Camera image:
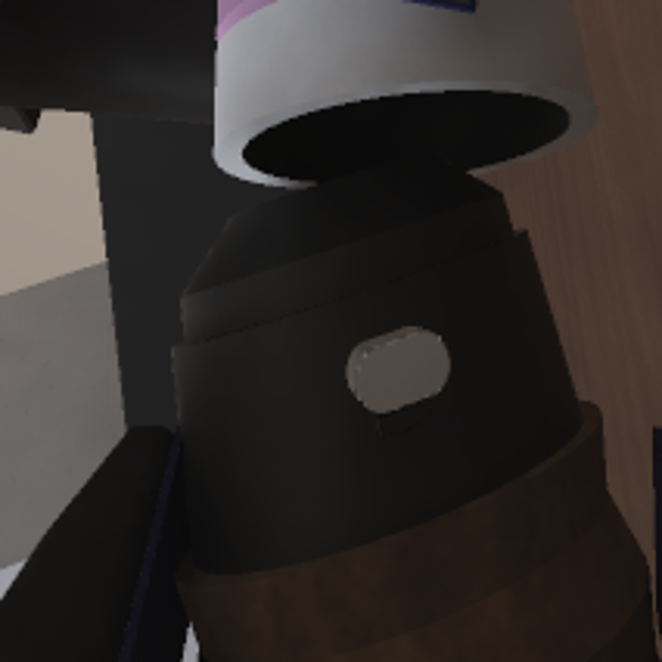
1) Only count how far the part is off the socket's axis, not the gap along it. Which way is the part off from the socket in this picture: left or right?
left
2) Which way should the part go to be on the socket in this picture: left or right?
right
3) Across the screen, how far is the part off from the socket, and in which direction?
7.1 mm to the left
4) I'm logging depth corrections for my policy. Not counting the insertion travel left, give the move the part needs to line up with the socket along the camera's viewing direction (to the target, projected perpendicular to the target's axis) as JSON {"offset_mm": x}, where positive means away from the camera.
{"offset_mm": -2.1}
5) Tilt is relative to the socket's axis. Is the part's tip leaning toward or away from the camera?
It's leaning toward the camera.
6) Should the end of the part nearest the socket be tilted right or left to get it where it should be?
right
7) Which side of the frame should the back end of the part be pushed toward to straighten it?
Left
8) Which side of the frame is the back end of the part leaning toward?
Right
